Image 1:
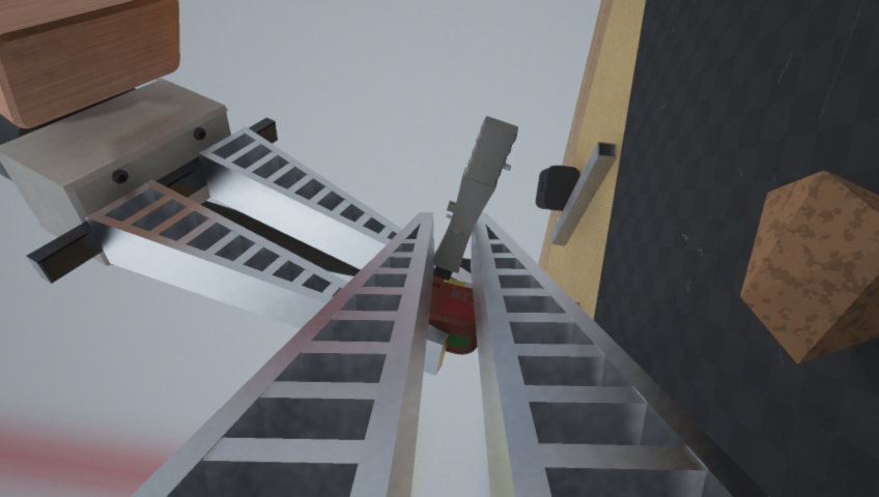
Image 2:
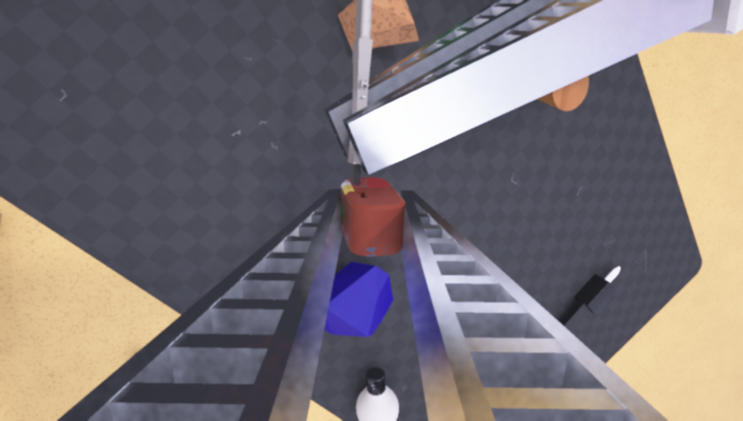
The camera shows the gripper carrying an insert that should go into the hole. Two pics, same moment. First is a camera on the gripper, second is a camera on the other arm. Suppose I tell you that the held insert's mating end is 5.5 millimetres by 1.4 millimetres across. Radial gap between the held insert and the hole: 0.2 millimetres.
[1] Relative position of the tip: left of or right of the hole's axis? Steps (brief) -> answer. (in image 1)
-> Tip at (441, 276), hole at (431, 283)
Gap along the axis ≈ 2.4 mm
Pushed straight in, it lands at (440, 281)
Its miss has a component of 8.8 px right
Scale that way ≈ 3.18 px/mm
Offset = 8.8 / 3.18 = 2.8 mm
Answer: right

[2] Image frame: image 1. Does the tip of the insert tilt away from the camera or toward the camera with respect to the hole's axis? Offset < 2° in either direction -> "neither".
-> away

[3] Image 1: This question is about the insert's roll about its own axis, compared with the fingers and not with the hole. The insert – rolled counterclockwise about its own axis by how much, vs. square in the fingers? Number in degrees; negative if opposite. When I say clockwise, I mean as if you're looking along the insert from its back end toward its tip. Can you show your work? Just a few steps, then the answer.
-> Across its tip, its midline runs from (432, 273) to (449, 279)
Square in the fingers, that would run from (432, 275) to (449, 277)
So it's rolled about 12° clockwise
Answer: -12

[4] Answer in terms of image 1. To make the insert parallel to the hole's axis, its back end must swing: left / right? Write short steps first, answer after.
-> Tip at (441, 276)
50 mm back along its center line: (489, 154)
If it were straight, that would be at (451, 135)
The difference has a component of 38.5 px right
At about 4.24 px/mm, that's 38.5 / 4.24 = 9.1 mm
Its back end leans asin(9.1 / 50) = 10° that way, so its tip points left
Answer: left

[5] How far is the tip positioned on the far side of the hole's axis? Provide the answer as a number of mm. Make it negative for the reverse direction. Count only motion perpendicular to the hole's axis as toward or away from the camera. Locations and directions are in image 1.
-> 0.9

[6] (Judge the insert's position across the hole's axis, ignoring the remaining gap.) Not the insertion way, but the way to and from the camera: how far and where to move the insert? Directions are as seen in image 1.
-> 0.9 mm closer to the camera

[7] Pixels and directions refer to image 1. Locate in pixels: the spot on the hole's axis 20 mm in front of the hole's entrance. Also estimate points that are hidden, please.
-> (434, 236)

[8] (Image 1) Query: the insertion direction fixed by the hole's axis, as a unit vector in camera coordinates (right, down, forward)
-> [-0.05, 0.72, 0.69]

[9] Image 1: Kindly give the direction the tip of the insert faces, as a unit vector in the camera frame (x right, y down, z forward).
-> [-0.22, 0.62, 0.76]

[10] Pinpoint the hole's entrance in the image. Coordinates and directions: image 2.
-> (362, 194)

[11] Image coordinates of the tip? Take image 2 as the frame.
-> (356, 184)

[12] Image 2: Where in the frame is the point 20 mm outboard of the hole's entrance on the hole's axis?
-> (363, 130)

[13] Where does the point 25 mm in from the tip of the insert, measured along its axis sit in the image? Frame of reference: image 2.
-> (359, 102)

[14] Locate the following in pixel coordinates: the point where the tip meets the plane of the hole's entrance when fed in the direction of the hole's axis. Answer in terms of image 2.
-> (355, 191)

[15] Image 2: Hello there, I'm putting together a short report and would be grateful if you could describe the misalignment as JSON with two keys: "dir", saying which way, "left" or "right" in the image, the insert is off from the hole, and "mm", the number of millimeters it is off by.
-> {"dir": "left", "mm": 2.0}

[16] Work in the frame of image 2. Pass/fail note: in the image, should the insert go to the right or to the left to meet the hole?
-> To the right

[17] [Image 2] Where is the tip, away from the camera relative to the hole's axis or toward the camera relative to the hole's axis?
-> away

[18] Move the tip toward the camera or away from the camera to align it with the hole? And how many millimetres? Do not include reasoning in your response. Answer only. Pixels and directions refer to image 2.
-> 2.2 mm toward
